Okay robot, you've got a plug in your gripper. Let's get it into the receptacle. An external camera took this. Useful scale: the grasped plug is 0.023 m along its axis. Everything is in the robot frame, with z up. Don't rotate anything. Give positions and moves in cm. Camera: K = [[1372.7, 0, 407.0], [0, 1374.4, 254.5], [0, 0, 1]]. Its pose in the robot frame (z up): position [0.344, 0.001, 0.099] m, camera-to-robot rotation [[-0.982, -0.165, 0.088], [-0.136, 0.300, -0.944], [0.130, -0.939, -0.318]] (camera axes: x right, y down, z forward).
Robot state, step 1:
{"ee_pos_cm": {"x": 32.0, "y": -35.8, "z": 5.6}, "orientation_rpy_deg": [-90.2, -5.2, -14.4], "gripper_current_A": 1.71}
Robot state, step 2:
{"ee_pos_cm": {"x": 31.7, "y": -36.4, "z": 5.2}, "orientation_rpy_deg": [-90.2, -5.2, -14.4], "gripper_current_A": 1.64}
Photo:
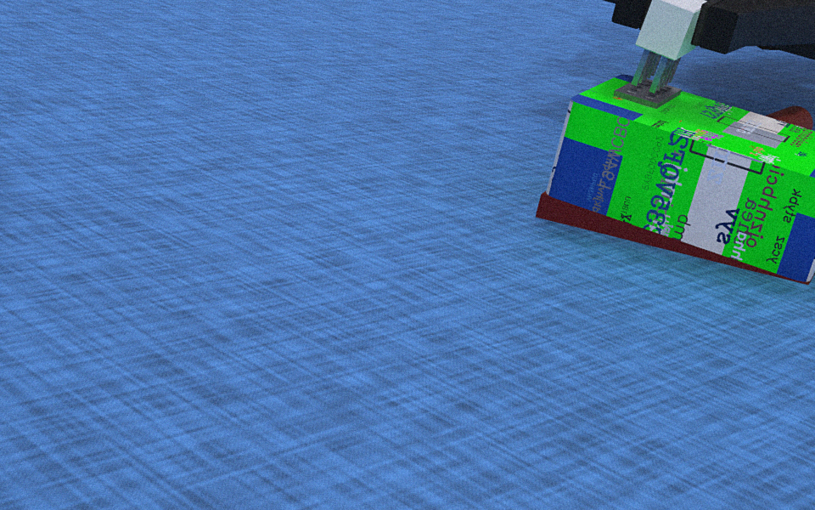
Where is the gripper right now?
{"x": 31.7, "y": -36.4, "z": 5.2}

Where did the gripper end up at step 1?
{"x": 32.0, "y": -35.8, "z": 5.6}
